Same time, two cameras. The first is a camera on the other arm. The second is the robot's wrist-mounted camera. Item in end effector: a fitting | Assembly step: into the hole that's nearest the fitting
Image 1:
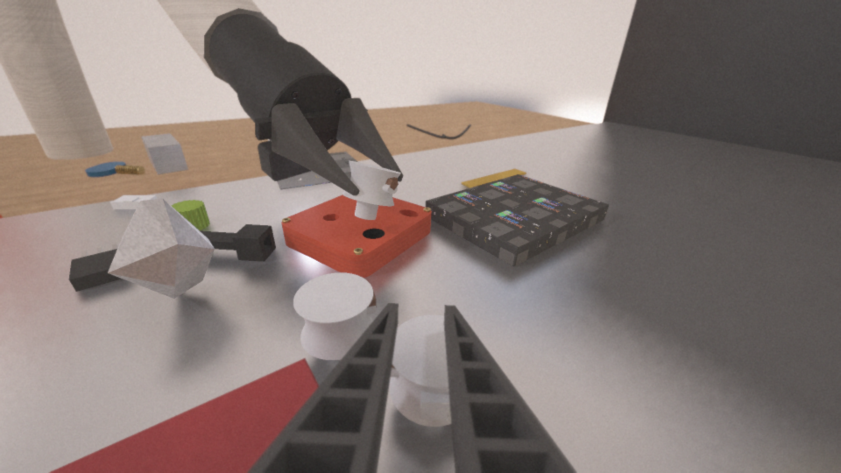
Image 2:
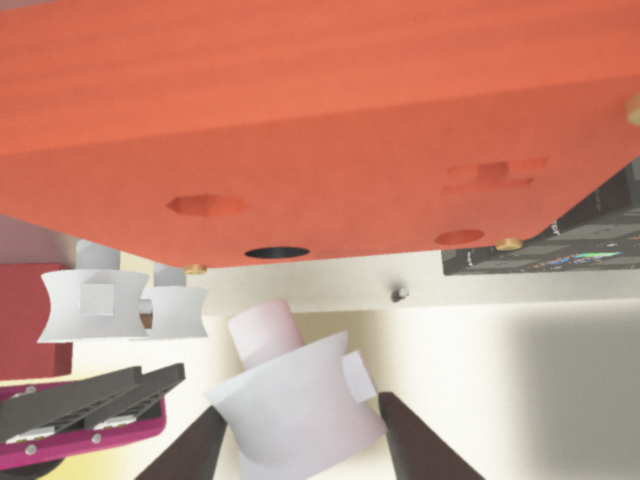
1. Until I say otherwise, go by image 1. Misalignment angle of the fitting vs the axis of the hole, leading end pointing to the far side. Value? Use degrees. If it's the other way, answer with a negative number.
-14.7
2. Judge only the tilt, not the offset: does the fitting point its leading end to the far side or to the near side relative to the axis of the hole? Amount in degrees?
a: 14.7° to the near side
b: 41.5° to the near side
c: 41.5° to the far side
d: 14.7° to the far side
a
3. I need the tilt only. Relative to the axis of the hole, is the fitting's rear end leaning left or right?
Right
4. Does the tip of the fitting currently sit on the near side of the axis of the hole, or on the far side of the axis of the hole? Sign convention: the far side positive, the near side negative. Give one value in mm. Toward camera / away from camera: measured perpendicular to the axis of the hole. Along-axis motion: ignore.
-1
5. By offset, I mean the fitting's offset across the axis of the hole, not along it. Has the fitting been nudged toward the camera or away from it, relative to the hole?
Toward it
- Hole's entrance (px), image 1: (373, 233)
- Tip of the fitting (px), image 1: (365, 217)
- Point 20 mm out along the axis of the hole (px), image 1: (372, 207)
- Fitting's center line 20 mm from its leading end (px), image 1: (370, 188)
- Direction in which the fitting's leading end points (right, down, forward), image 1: [-0.23, 0.95, 0.21]
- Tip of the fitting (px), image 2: (256, 311)
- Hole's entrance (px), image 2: (277, 253)
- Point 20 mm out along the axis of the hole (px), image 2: (280, 337)
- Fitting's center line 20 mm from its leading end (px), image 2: (289, 394)
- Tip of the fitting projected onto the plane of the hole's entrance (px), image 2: (255, 252)
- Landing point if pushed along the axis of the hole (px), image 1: (366, 234)
